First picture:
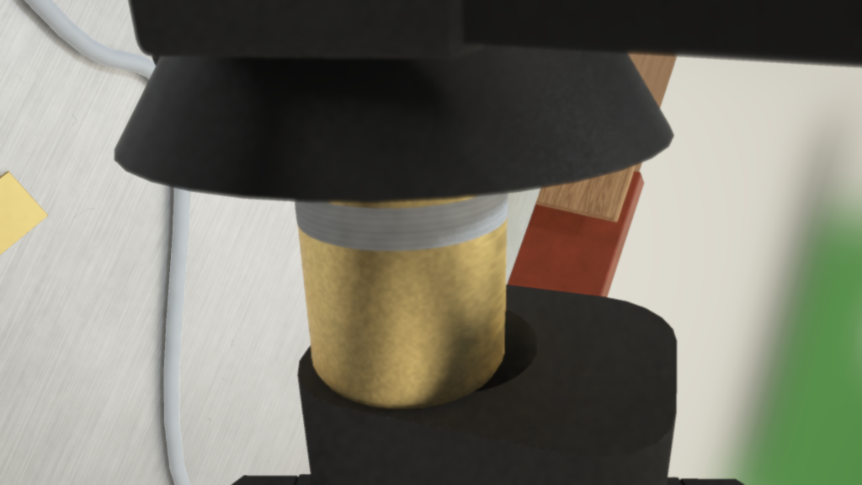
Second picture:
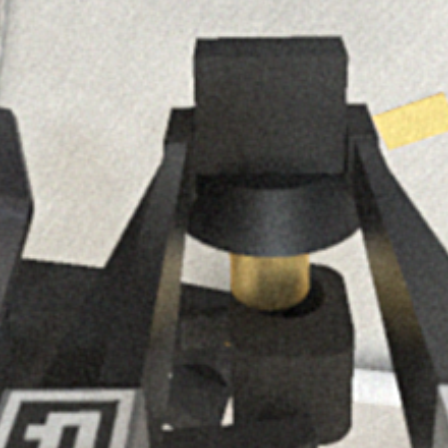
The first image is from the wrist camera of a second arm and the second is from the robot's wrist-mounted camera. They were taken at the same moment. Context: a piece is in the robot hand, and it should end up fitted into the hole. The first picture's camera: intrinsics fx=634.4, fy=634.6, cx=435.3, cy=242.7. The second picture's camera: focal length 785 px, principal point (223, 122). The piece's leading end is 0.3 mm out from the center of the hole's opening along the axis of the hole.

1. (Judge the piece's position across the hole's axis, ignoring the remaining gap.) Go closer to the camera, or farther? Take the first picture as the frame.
Farther.
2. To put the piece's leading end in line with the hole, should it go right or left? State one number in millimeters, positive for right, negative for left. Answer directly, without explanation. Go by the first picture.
4.0
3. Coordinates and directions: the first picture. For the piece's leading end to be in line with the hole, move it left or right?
Right
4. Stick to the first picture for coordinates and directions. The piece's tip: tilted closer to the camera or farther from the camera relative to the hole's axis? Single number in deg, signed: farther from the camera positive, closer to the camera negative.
-1
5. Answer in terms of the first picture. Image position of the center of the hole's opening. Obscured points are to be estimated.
(445, 340)
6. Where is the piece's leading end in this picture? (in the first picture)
(409, 353)
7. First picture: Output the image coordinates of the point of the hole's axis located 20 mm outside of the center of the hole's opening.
(440, 168)
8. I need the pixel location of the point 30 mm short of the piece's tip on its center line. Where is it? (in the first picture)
(396, 67)
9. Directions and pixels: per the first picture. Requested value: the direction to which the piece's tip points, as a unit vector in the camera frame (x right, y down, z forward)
[0.02, 0.93, 0.37]
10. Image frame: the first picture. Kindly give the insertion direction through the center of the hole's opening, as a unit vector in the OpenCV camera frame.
[0.03, 0.93, 0.38]
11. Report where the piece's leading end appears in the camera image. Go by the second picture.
(269, 287)
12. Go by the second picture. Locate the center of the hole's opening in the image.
(285, 293)
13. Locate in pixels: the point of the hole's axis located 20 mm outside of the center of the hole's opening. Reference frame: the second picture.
(285, 227)
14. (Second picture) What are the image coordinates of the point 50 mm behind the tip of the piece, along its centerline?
(269, 111)
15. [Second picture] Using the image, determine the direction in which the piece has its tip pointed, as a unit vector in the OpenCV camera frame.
[0.02, 0.92, 0.40]
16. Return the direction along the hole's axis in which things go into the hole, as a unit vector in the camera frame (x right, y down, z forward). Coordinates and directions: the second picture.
[0.03, 0.92, 0.40]
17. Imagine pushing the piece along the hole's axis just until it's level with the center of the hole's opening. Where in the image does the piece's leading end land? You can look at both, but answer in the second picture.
(269, 287)
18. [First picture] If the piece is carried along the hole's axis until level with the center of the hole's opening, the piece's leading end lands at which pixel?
(409, 356)
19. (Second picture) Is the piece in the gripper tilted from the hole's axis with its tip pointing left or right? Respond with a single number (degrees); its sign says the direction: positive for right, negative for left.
-1
